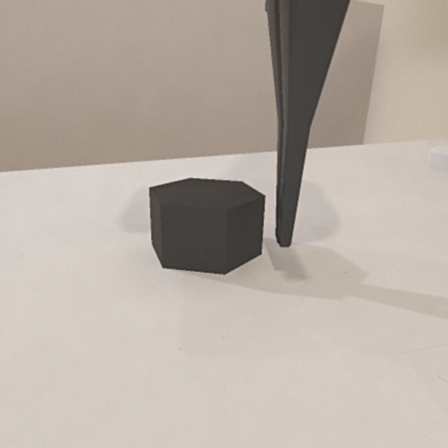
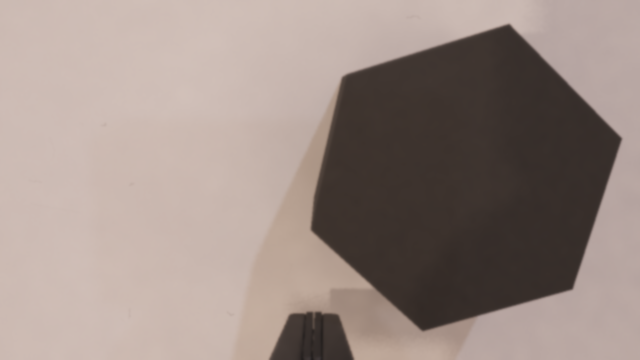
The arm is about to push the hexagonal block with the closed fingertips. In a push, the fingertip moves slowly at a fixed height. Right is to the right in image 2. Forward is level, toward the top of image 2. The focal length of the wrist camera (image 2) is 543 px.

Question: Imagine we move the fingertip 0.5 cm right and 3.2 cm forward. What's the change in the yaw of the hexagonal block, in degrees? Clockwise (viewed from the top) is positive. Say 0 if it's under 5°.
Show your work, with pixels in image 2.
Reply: The push goes from (314, 322) to (334, 183).
In image 2, it goes mostly up.
The center of mass is at (445, 171).
The push's line passes left of the center of mass.
Pushing up, left of the center of mass, turns it clockwise.
Answer: 22

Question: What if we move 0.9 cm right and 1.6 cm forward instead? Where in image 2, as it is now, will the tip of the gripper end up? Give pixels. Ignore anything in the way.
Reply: (354, 252)
